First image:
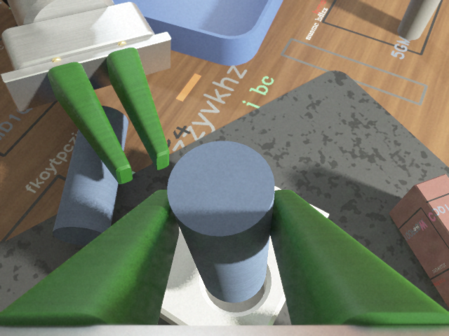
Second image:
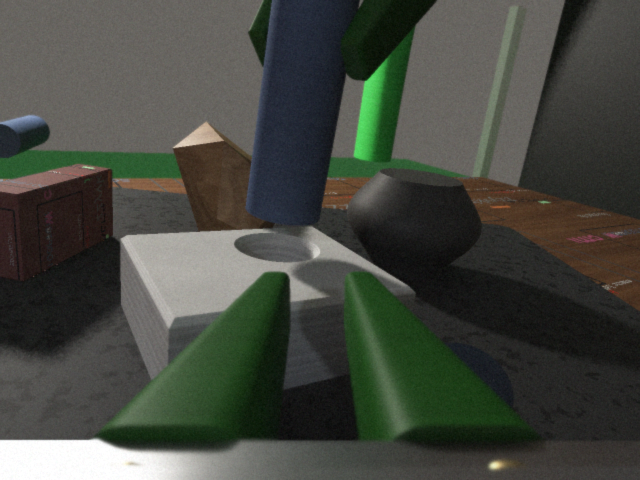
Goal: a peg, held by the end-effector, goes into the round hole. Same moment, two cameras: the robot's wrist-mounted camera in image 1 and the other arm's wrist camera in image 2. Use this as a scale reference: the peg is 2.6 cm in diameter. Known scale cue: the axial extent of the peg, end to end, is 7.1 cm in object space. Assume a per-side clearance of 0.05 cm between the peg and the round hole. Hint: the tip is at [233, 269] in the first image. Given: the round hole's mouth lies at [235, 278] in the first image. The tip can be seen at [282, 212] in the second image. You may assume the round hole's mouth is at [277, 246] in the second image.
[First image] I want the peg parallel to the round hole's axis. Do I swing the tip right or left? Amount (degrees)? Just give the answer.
Left, 4 deg
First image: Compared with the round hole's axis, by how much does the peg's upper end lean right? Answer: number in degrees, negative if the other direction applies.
-4
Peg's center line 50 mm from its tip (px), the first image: [225, 219]
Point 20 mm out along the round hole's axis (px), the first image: [236, 265]
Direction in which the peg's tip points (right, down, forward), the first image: [0.06, 0.51, 0.86]
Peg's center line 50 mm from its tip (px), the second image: [306, 61]
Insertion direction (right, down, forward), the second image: [-0.12, 0.94, 0.31]
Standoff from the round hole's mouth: 13.0 mm
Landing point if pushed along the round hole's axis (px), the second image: [279, 247]
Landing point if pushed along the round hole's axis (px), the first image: [232, 277]
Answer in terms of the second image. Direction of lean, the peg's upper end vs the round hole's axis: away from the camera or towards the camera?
Towards
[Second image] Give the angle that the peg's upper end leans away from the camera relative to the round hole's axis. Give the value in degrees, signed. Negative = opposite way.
-2
